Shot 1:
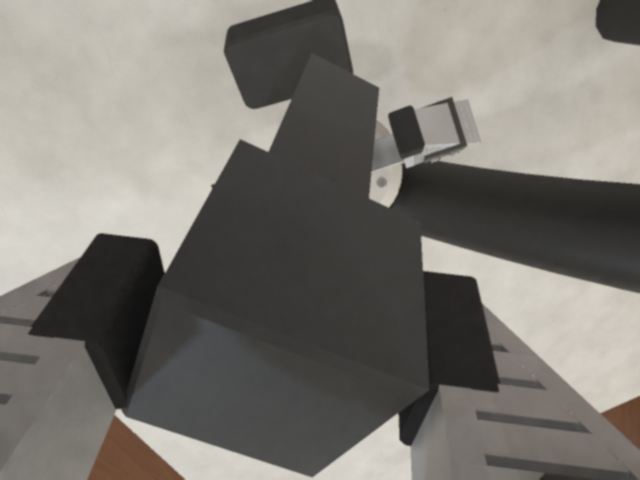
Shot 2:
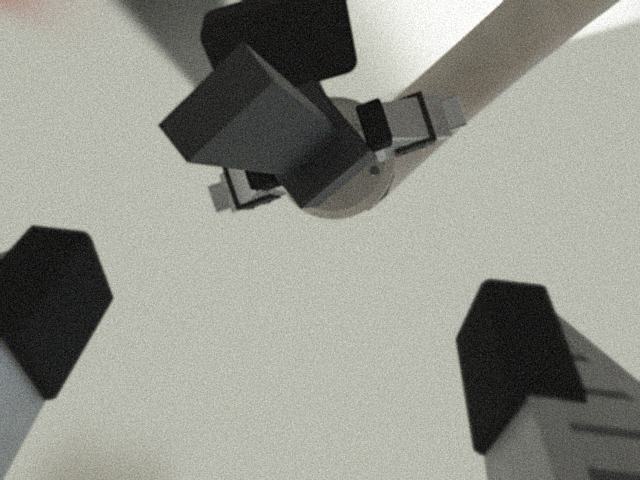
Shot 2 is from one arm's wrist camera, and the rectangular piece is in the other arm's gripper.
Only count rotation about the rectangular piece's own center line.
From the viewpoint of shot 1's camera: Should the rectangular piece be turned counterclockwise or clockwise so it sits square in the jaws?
counterclockwise
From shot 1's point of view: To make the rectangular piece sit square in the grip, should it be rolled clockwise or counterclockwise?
counterclockwise
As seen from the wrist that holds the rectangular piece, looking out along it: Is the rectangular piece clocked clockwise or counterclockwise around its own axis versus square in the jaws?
clockwise
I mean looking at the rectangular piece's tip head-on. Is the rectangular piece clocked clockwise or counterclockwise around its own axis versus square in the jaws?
counterclockwise
